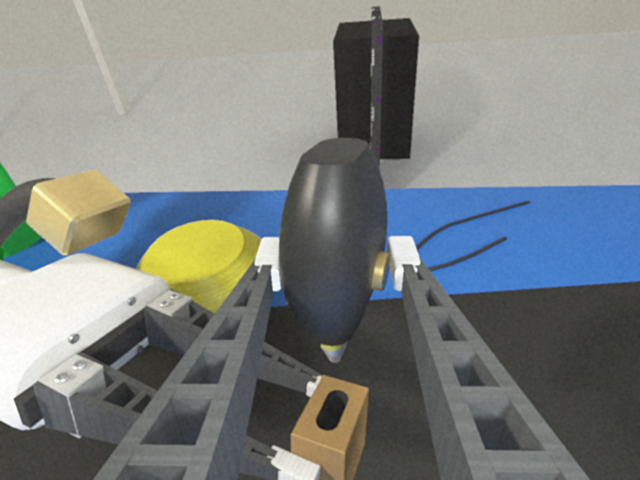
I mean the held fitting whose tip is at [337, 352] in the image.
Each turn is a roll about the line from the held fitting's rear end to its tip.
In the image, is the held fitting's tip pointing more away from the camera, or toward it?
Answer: Away
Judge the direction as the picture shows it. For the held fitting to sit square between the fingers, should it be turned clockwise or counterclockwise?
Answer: Counterclockwise
